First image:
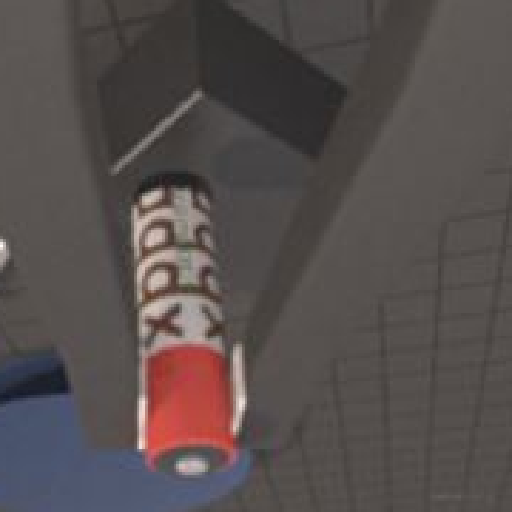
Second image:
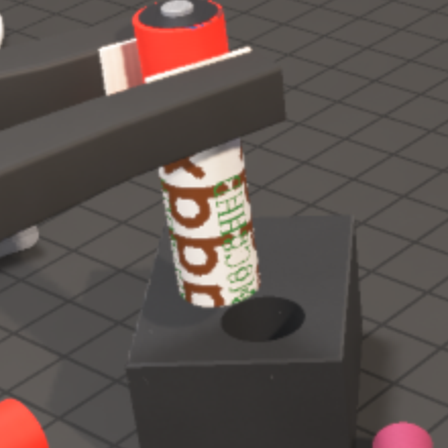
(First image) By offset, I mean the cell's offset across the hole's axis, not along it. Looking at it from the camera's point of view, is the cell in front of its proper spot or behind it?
front
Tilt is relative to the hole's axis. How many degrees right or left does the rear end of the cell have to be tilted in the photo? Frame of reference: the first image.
2° left.
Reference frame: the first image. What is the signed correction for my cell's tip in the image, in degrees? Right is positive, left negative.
2°
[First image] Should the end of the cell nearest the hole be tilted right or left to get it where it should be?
right
